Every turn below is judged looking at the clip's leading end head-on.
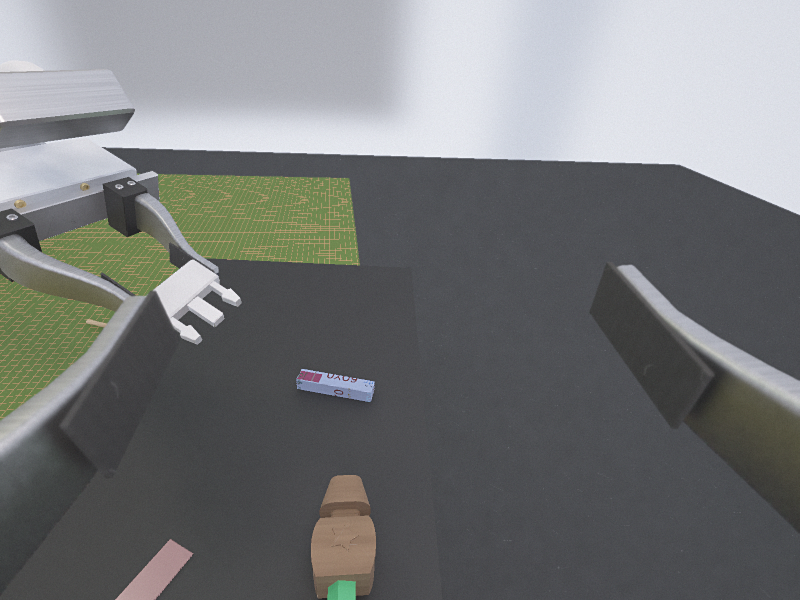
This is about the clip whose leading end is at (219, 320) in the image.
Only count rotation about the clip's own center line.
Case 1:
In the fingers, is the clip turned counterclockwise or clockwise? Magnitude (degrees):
Counterclockwise, 17 degrees
